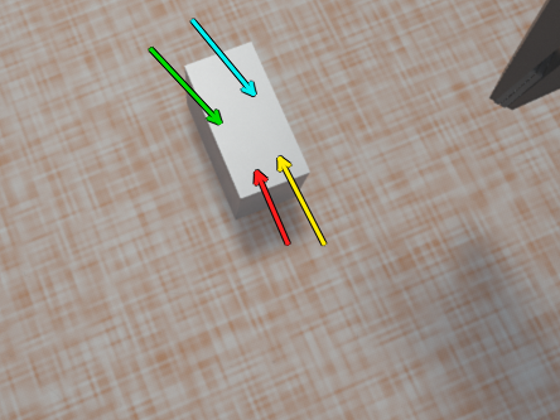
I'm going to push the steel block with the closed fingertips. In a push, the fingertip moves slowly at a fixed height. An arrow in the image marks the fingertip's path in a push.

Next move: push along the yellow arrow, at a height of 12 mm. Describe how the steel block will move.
It slides, and turns counterclockwise by about 20° (seen from above).
